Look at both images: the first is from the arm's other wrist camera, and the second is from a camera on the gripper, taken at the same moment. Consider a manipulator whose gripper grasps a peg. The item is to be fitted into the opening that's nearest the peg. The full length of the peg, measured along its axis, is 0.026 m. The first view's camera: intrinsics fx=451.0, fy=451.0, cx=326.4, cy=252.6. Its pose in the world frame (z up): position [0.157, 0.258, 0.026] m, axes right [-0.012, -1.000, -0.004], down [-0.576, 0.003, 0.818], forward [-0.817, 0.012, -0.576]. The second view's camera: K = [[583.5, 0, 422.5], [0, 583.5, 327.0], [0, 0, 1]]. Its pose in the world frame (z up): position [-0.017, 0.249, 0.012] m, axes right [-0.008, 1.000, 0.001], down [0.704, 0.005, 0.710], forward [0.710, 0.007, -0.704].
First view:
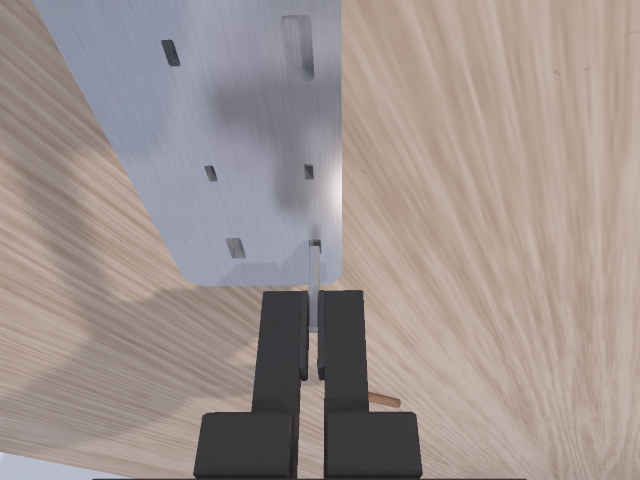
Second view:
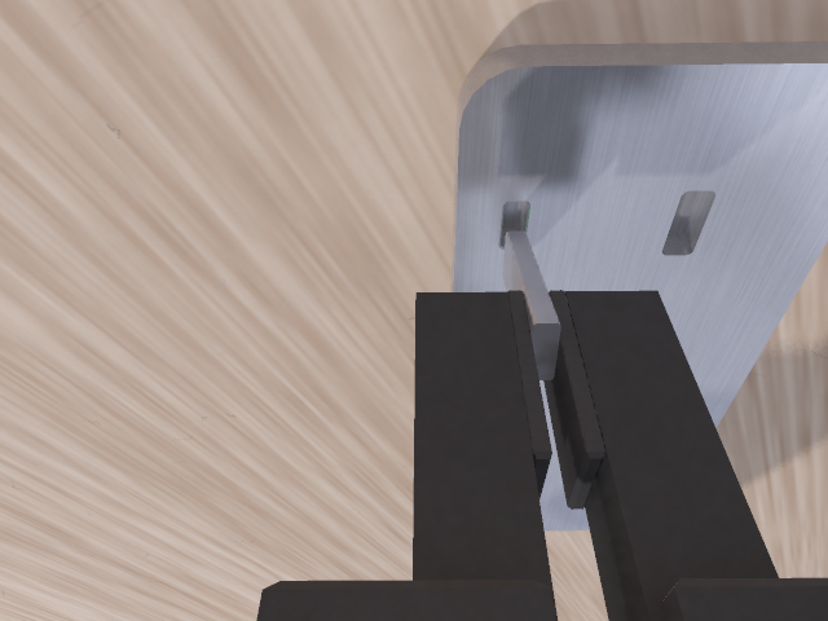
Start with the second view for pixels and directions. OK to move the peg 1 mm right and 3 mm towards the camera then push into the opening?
No. Swing the peg's tail end 3.1 degrees left and 12.4 degrees away from the camera, pivoting on its tip. Then make that move, and guide it straight in.
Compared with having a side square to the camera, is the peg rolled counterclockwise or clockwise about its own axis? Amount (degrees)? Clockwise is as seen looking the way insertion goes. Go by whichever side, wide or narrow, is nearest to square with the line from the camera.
clockwise, 19.3 degrees
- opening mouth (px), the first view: (315, 247)
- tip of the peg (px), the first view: (314, 250)
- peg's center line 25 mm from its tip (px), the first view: (314, 327)
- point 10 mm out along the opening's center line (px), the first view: (314, 272)
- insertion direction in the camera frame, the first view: [0.00, -0.82, 0.58]
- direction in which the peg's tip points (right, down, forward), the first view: [0.00, -0.92, 0.38]
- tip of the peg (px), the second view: (514, 255)
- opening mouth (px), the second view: (514, 226)
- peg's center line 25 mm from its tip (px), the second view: (542, 348)
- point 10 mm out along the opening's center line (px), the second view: (522, 267)
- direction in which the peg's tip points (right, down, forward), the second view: [0.00, -0.54, 0.84]
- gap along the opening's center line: 3 mm
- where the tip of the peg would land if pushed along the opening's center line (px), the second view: (511, 242)
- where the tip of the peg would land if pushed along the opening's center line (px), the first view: (315, 242)
